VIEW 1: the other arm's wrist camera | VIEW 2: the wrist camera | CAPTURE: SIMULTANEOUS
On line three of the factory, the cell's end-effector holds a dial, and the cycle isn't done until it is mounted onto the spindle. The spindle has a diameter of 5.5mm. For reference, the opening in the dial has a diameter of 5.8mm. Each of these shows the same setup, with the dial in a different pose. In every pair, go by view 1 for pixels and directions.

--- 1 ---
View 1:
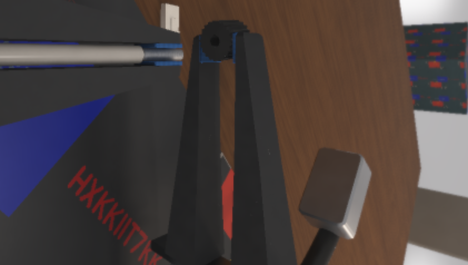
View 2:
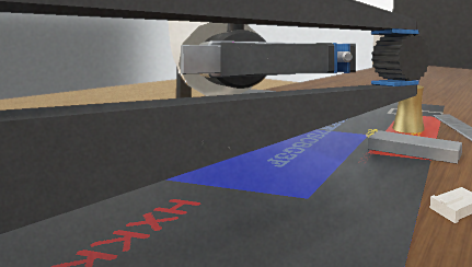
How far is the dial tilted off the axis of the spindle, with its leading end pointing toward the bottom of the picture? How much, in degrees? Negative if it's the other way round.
5
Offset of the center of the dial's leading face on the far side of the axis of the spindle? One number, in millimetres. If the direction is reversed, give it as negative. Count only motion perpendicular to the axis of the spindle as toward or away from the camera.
0.4
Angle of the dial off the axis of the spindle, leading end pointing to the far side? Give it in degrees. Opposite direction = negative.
-2
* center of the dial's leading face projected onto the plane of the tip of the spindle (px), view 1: (180, 39)

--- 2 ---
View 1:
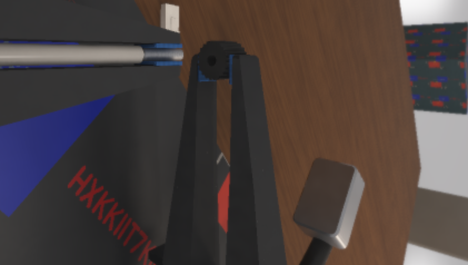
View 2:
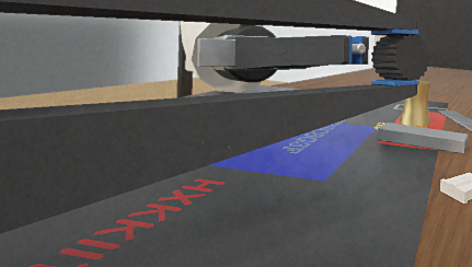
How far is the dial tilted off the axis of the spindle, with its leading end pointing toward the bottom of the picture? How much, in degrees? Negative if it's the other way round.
0
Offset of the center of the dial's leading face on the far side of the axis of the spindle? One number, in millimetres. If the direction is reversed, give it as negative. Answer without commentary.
4.8
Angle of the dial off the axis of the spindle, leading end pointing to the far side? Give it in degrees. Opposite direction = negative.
0
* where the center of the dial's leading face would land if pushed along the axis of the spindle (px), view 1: (173, 60)

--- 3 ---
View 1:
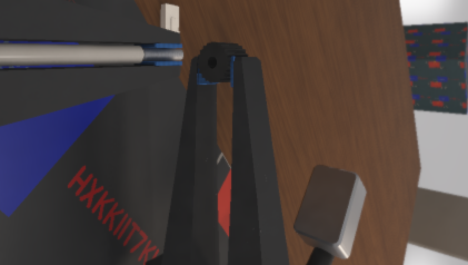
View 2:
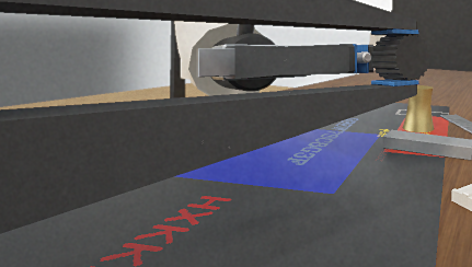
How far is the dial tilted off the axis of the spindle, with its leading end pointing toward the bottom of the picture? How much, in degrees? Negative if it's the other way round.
-1
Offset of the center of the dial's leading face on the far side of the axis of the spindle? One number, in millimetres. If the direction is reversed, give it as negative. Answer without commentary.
0.6
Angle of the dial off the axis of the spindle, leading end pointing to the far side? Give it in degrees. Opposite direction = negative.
-1
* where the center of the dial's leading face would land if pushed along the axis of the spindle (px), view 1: (179, 63)

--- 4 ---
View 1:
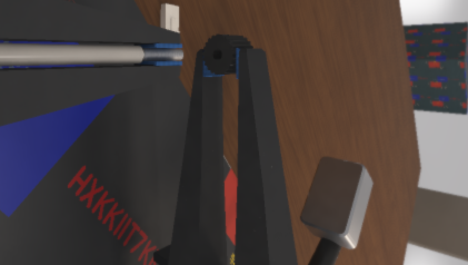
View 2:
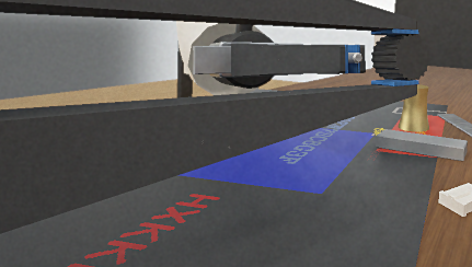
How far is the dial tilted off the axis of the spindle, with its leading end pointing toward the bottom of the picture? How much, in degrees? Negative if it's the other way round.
0
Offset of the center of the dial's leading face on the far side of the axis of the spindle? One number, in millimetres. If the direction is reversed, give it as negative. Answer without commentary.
0.0
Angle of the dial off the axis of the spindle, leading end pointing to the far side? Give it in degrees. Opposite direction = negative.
0
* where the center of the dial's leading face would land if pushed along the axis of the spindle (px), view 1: (180, 54)
